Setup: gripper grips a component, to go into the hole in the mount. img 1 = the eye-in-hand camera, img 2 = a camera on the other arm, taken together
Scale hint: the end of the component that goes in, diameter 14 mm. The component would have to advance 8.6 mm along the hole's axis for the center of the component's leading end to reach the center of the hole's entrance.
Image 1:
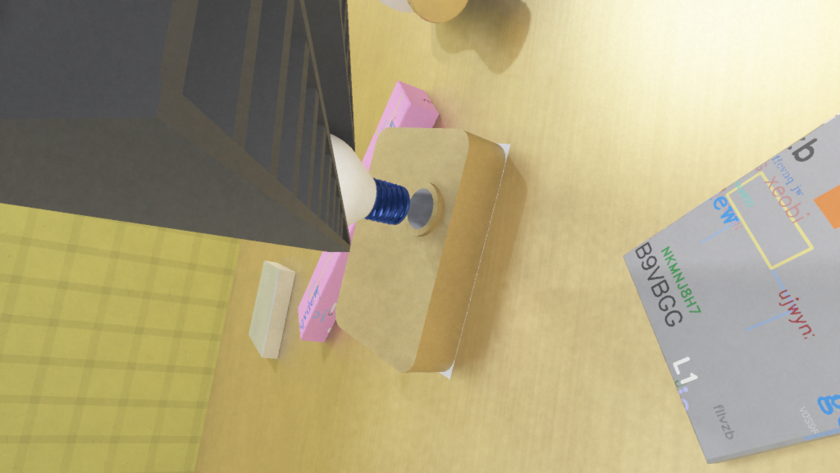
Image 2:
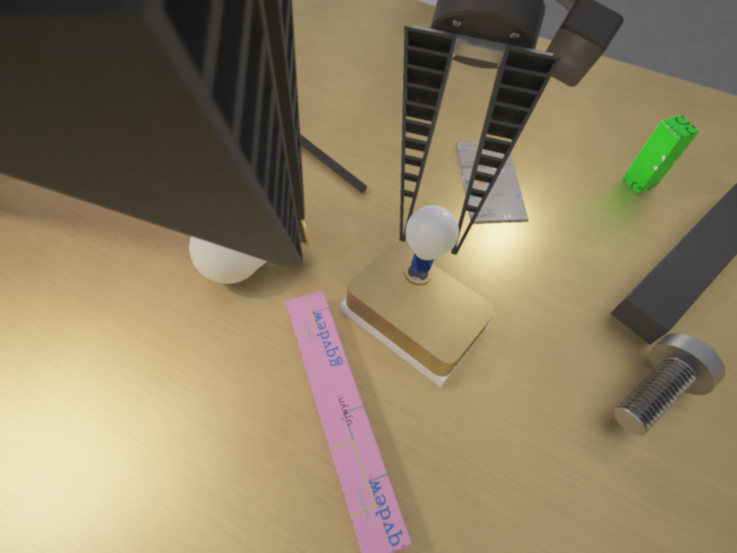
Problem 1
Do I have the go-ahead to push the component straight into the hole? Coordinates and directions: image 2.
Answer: No. Move the component 1 mm to the left and 1 mm further from the camera. Then push it straight in.
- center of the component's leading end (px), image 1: x=398, y=205
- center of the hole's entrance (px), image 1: x=419, y=208
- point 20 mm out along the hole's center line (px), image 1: x=372, y=196
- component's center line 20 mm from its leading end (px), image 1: x=347, y=193
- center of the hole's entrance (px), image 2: x=418, y=272
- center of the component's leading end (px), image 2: x=421, y=265
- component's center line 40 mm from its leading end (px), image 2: x=434, y=223
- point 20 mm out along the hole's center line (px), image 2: x=424, y=253
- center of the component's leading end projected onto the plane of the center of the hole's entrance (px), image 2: x=418, y=273
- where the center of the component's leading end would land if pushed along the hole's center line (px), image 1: x=418, y=210
